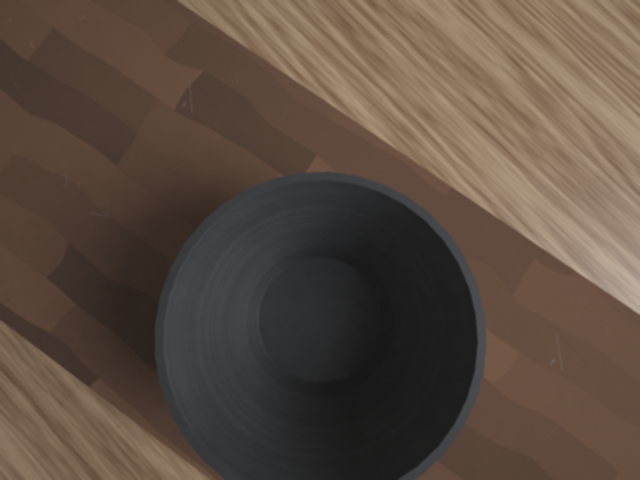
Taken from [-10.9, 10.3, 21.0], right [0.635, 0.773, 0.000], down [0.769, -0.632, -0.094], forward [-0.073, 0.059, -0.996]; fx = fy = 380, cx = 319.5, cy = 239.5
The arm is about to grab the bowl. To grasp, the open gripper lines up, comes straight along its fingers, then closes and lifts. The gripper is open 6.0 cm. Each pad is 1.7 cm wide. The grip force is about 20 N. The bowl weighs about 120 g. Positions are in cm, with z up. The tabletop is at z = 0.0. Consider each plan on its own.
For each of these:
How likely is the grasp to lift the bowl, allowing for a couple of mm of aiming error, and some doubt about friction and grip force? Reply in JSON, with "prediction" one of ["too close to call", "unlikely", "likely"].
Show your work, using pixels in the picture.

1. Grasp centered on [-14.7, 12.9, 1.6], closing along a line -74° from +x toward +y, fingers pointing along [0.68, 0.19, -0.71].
Open fingertips: [279, 233] and [345, 140]
Their height above the table: 1.6 cm
Way in: a finger hits the bowl at [240, 229].
Answer: {"prediction": "unlikely"}

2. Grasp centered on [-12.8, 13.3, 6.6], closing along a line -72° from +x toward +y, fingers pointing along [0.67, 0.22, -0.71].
Open fingertips: [309, 253] and [390, 124]
Their height above the table: 6.6 cm
Way in: clear.
Between the pads: nothing. They close 0.5 cm short of it.
Answer: {"prediction": "unlikely"}
